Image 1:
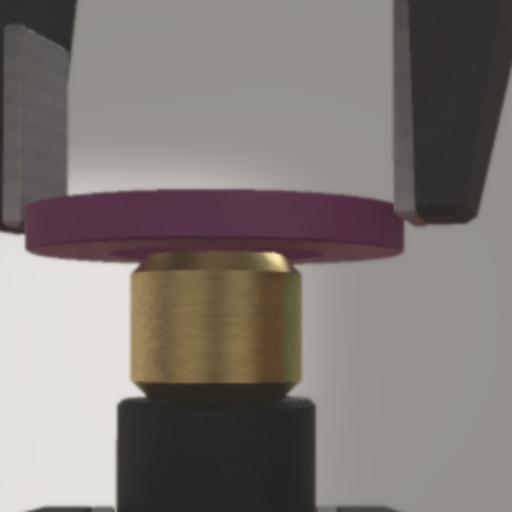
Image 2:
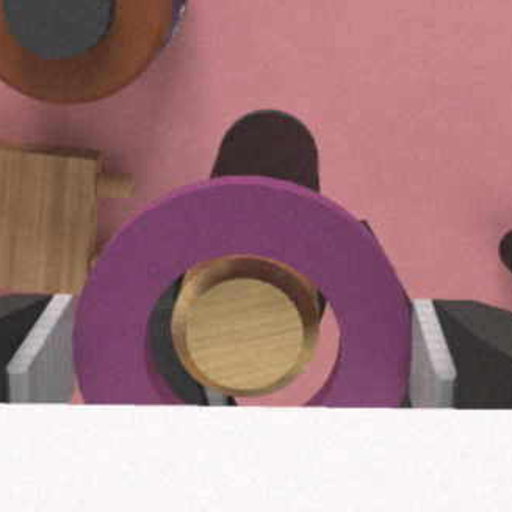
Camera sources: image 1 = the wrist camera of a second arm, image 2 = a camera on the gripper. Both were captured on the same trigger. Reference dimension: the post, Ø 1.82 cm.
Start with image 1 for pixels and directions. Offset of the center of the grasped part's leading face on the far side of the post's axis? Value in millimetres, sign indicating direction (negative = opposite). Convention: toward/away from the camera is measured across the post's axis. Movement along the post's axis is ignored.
0.0
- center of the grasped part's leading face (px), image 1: (216, 254)
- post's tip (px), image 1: (216, 255)
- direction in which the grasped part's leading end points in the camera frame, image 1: [0.00, 1.00, -0.02]
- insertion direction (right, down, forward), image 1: [0.00, 1.00, -0.02]
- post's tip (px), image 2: (244, 334)
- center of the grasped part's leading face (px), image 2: (244, 335)
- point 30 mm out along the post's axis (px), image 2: (228, 456)
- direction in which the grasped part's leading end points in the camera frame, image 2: [-0.01, -0.19, 0.98]
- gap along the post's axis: 0.1 mm
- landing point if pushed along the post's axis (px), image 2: (244, 334)
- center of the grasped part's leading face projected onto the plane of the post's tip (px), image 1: (216, 255)
